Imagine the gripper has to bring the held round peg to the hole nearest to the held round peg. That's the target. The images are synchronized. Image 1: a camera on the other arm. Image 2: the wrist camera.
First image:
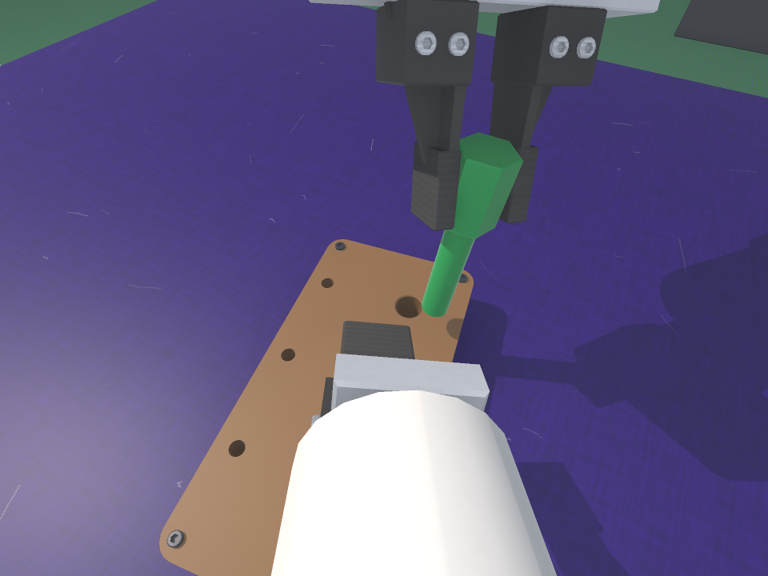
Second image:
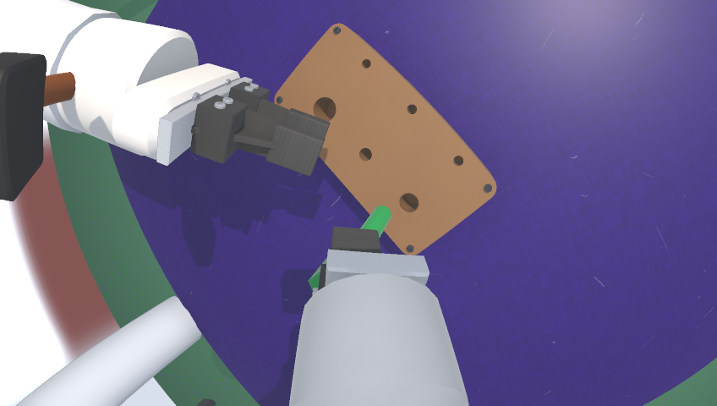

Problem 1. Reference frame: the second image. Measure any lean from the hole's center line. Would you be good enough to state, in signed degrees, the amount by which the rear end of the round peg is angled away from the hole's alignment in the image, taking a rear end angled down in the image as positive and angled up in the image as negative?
+8°
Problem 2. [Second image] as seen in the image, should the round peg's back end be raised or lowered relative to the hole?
it should be raised.
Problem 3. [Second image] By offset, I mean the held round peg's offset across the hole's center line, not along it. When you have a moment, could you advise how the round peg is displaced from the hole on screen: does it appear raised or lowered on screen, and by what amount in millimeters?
Lowered, 4.0 mm
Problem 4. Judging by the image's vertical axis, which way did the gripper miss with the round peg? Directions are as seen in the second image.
Down
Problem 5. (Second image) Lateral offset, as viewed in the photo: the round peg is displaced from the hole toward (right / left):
Left
